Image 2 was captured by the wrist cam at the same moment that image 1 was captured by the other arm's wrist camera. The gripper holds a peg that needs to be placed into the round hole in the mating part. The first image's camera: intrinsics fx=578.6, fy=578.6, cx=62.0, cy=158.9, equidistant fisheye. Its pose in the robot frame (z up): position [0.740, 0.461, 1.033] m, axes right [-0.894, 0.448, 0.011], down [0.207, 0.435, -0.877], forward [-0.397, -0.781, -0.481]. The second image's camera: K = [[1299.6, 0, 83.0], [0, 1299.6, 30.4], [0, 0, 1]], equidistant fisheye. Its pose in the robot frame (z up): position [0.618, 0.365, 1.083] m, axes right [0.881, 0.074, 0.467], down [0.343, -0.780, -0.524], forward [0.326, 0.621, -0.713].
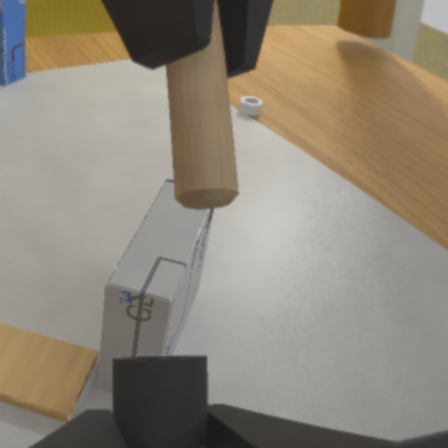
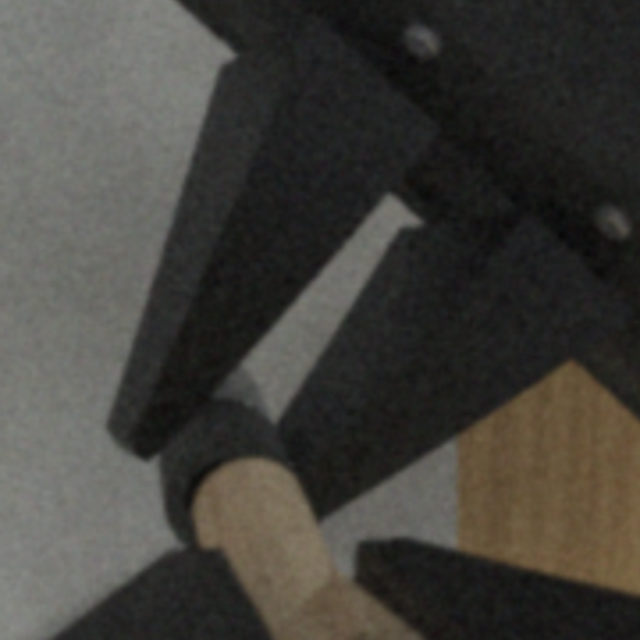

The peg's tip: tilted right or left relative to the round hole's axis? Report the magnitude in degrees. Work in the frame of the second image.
Left, 1 deg
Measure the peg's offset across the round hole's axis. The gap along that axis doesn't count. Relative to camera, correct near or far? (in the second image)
Far
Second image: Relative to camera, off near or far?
Near
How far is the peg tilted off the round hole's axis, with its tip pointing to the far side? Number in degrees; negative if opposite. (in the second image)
0
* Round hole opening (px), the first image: (160, 357)
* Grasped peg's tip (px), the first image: (207, 204)
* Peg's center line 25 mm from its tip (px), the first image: (195, 63)
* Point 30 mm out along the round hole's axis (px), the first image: (156, 180)
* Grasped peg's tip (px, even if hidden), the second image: (247, 504)
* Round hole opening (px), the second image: (231, 499)
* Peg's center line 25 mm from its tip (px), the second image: (287, 625)
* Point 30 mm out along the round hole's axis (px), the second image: (262, 619)
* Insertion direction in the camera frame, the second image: [0.01, -0.03, 1.00]
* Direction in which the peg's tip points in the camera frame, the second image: [-0.01, -0.03, 1.00]
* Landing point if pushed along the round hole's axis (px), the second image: (223, 422)
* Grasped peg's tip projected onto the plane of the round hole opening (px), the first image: (212, 357)
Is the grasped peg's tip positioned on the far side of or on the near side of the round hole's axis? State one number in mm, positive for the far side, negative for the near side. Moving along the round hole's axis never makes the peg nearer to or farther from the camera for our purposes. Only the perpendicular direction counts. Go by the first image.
-5
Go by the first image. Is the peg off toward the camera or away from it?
toward
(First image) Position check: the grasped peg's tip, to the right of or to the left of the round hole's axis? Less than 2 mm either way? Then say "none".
Right
